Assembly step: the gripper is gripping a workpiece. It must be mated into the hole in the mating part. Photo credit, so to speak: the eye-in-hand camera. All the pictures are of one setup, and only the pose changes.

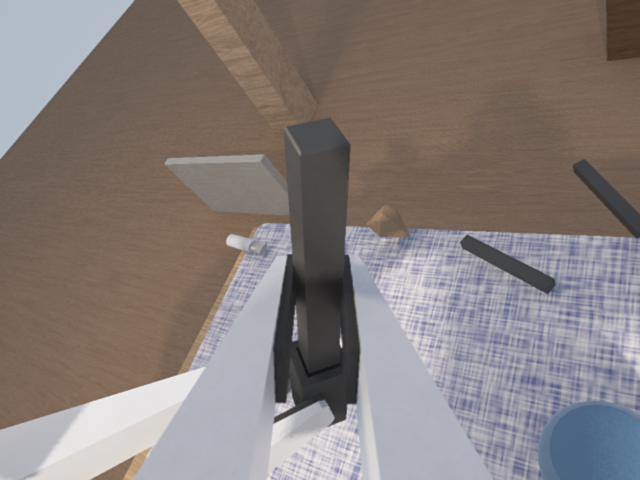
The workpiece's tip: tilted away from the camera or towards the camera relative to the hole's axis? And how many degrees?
0.1 deg away

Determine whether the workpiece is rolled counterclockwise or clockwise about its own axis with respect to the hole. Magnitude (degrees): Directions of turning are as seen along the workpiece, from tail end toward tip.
0.0 deg

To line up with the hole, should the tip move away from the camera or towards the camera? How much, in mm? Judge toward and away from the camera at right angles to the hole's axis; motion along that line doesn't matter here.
0.2 mm towards

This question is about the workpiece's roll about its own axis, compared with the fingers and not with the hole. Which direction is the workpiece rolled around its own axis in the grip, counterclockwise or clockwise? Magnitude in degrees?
21.2 deg counterclockwise

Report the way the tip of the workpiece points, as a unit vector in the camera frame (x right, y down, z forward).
[0.00, 0.69, 0.73]

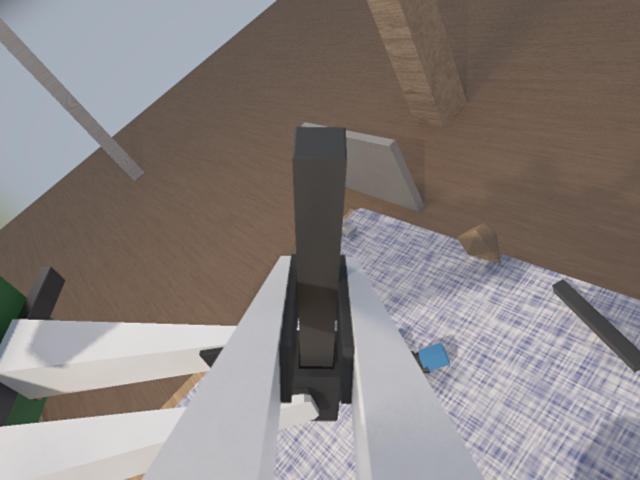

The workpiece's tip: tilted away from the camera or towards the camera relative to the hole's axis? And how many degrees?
0.0 deg

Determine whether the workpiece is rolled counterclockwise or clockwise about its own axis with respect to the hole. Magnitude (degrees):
0.0 deg

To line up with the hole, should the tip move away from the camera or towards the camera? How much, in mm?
0.0 mm

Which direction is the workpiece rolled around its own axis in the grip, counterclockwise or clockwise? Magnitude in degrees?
0.0 deg

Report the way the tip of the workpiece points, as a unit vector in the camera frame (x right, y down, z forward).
[-0.01, 0.66, 0.75]

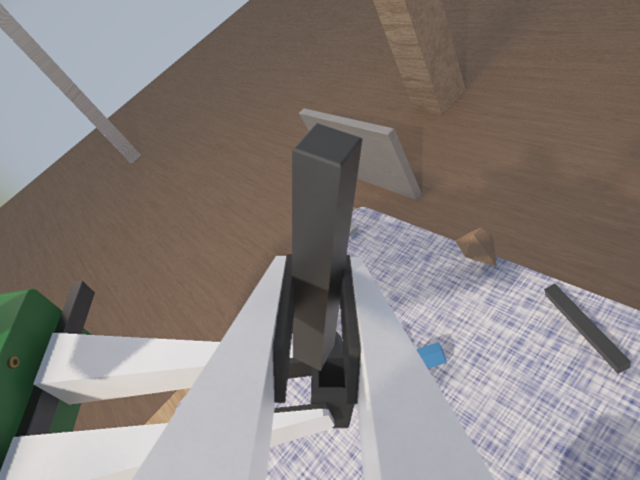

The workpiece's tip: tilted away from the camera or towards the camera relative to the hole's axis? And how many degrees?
1.9 deg towards

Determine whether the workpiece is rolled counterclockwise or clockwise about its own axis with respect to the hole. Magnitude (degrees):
26.2 deg clockwise

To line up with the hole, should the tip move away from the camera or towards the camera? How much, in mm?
3.6 mm away

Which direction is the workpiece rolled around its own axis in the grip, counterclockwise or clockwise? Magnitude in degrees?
26.2 deg clockwise

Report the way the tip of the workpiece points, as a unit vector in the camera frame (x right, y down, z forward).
[-0.04, 0.65, 0.75]

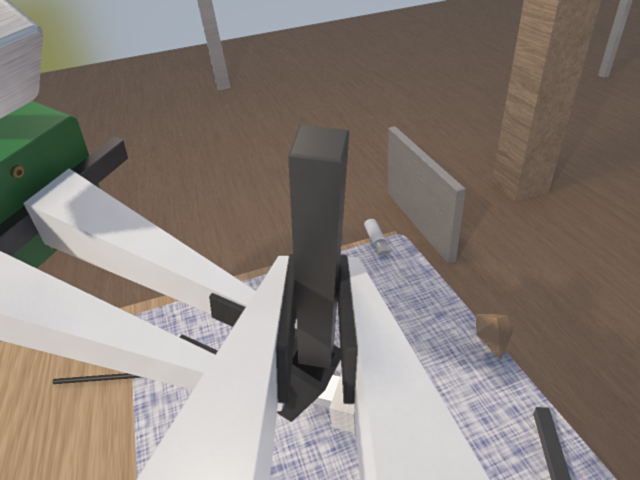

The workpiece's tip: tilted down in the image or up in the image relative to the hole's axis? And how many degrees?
6.0 deg down

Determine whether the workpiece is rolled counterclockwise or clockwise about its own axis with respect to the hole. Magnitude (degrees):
15.7 deg counterclockwise

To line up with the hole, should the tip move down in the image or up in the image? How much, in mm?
1.3 mm down

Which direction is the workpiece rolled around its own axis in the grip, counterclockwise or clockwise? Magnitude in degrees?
9.5 deg clockwise

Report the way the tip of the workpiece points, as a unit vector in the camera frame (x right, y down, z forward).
[-0.01, 0.66, 0.75]
